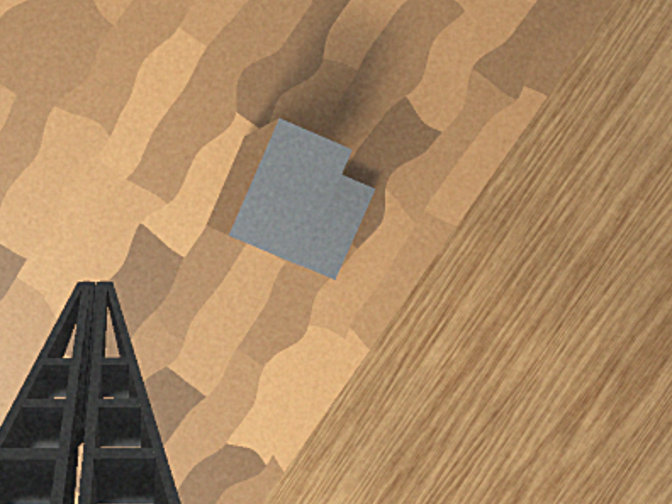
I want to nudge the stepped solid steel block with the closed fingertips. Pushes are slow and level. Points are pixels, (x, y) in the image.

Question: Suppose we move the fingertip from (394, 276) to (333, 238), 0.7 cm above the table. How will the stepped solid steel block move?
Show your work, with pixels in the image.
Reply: In the image, it goes mostly left.
The center of mass is at (276, 197). Projected to the push's height, it's at (264, 196).
The push's line passes through the center of mass.
Pushing left, through the center of mass, slides it with almost no turn.
Answer: It slides along with almost no turn.
